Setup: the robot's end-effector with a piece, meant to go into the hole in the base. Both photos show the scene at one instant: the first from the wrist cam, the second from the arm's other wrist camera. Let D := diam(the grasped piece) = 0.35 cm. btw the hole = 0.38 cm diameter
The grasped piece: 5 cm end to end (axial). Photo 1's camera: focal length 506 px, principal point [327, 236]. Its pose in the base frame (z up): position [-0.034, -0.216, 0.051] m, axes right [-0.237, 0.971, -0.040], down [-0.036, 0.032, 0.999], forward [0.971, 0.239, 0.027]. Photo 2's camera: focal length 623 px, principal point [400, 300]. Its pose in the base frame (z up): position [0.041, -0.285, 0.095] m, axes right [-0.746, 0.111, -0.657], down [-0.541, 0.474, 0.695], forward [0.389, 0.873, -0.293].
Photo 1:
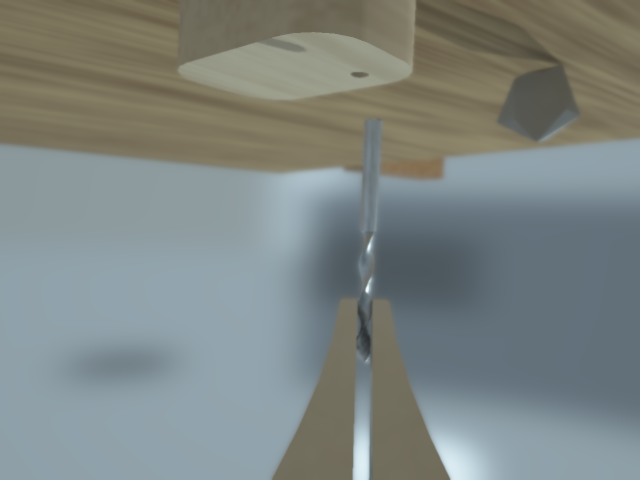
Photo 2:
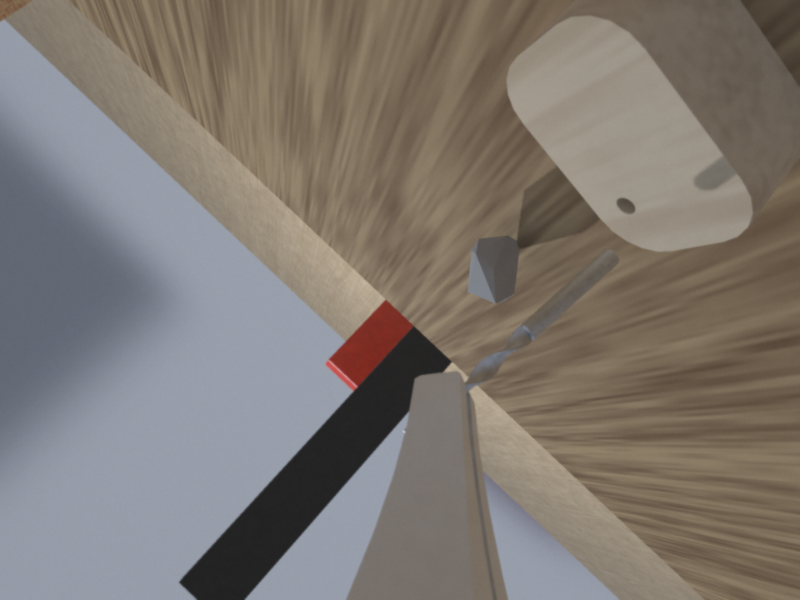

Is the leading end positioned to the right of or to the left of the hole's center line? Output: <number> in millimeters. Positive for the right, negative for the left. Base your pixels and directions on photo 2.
3.9
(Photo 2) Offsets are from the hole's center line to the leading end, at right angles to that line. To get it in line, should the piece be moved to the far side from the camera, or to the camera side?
To the camera side, 1.4 mm.
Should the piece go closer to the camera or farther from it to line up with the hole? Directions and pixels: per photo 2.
Closer
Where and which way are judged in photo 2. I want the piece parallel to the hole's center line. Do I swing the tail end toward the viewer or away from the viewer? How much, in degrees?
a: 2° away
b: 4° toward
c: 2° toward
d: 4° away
b
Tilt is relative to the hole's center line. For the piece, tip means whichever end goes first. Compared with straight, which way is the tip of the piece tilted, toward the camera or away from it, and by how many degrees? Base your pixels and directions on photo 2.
Toward the camera, 4°
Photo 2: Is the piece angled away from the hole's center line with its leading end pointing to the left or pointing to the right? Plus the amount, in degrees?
right, 7°
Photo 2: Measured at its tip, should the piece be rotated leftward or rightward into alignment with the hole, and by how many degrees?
Leftward, 7°
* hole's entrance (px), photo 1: [359, 74]
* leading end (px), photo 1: [373, 118]
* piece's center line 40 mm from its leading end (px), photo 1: [364, 314]
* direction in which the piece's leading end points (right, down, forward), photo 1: [0.03, -0.98, -0.18]
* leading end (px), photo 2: [612, 255]
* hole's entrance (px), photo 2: [625, 206]
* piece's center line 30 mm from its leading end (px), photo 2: [494, 361]
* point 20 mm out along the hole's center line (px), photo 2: [563, 279]
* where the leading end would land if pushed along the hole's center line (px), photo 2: [640, 222]
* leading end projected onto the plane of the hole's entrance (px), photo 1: [375, 71]
